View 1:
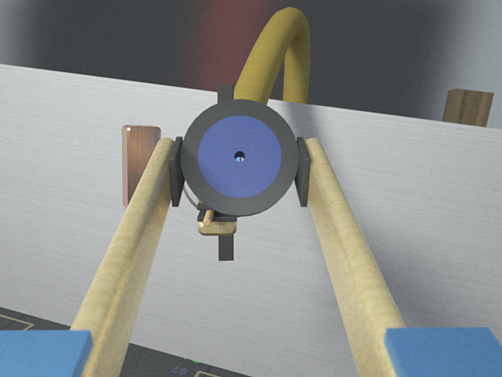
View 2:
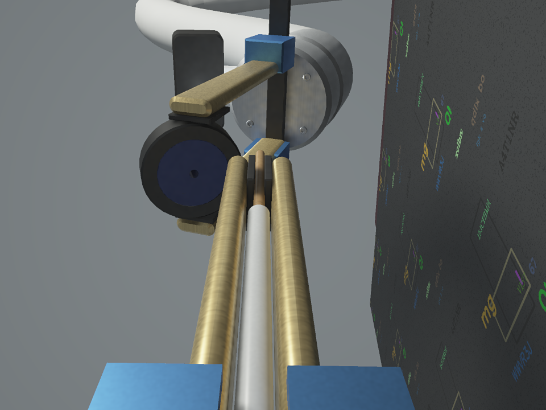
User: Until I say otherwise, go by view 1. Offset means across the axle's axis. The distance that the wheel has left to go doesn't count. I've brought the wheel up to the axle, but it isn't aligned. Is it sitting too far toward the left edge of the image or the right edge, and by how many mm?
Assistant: The right edge, 13.8 mm
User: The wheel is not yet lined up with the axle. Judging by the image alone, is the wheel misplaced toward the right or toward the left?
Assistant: Toward the right
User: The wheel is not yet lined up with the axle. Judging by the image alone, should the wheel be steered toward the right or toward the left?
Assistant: Toward the left
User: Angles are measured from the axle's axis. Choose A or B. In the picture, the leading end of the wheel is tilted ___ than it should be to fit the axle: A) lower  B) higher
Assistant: A
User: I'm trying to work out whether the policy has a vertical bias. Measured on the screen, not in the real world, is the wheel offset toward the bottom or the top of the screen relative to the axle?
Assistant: Top
